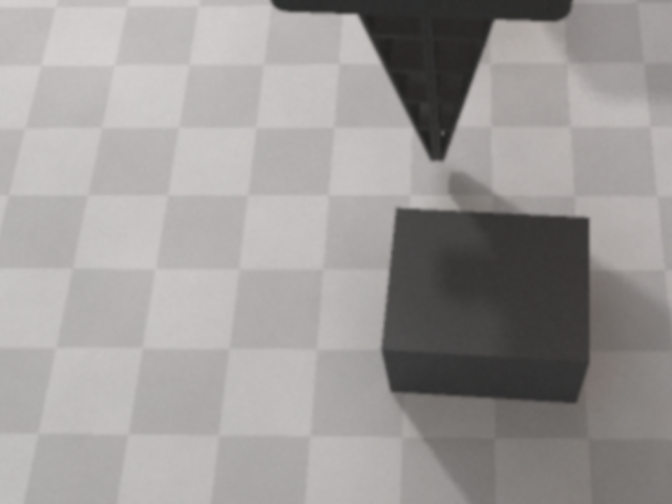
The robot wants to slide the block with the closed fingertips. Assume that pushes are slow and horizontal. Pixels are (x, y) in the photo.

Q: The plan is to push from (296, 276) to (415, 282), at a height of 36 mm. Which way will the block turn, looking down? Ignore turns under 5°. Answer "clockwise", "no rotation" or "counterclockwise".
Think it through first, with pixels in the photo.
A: In the photo, it goes mostly right.
The center of mass is at (487, 307). Projected to the push's height, it's at (488, 287).
The push's line passes through the center of mass.
Pushing right, through the center of mass, slides it with almost no turn.
Answer: no rotation
